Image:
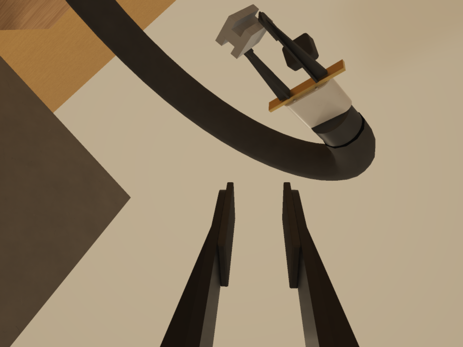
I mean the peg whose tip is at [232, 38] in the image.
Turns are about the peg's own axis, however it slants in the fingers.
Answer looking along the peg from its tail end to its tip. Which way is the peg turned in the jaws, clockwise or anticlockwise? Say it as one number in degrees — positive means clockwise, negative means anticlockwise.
+18

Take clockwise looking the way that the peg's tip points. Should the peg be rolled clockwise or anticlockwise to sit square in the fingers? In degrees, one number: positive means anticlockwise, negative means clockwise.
+18

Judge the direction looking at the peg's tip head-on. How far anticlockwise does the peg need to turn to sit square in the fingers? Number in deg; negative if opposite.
-18
